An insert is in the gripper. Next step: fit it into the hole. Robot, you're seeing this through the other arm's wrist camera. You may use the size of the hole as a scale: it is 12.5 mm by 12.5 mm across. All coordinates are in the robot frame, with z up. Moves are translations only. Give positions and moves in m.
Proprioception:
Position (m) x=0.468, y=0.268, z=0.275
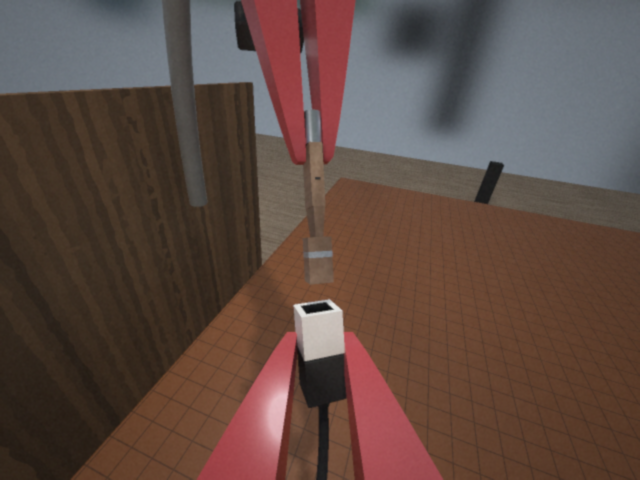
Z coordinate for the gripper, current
0.275 m
